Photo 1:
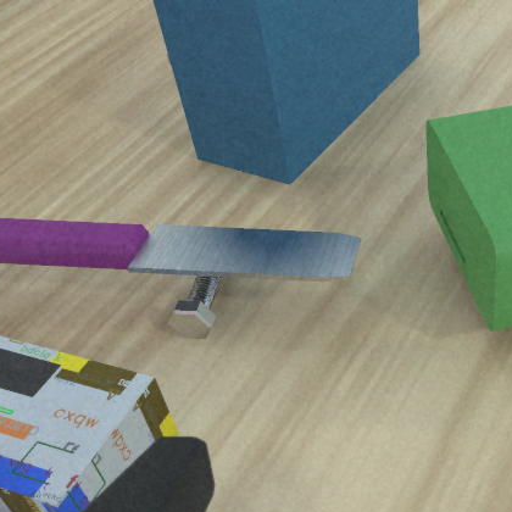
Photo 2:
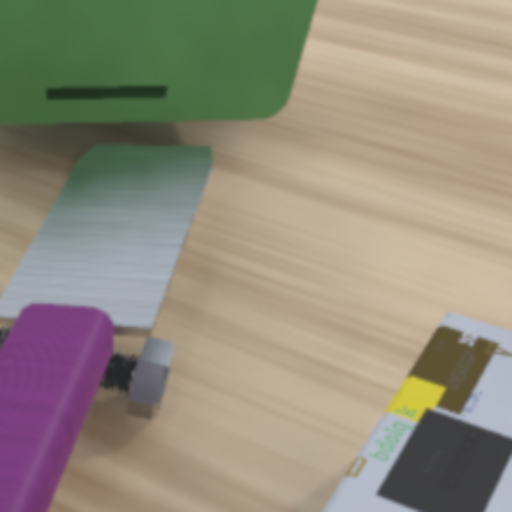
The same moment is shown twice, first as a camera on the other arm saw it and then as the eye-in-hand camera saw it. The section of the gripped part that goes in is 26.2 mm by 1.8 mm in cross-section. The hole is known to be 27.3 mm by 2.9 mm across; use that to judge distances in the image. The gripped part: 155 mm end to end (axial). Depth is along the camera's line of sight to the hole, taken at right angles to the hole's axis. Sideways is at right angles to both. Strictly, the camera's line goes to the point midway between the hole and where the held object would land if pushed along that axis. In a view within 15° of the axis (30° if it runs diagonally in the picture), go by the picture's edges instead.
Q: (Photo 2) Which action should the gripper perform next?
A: Swing the gripped part's back end 18 degrees to the right and 10 degrees away from the viewer, pivoting on its tip. Turn it 8 degrees clockwise, as seen from its back end. Shift the gripped part 5.2 mm to the left and 0.7 mm away from the viewer. Then push it straight in.
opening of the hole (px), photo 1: (452, 236)
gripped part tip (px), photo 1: (355, 257)
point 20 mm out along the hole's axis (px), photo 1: (392, 248)
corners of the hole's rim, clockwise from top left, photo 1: (440, 208), (465, 258), (465, 265), (440, 215)
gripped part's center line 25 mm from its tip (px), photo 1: (276, 253)
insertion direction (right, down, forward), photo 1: [0.96, -0.22, 0.17]
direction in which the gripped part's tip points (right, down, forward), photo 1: [1.00, 0.06, -0.06]
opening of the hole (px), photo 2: (106, 92)
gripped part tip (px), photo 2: (151, 147)
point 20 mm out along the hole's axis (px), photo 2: (118, 132)
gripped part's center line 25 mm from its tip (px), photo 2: (125, 204)
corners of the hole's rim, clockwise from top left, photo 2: (47, 87), (168, 85), (165, 97), (45, 100)
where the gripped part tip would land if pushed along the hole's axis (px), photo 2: (128, 79)
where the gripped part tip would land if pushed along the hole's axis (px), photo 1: (456, 237)
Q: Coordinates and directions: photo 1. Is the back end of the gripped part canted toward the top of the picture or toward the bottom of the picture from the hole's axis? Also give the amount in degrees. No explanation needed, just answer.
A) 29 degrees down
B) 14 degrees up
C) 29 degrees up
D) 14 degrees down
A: B
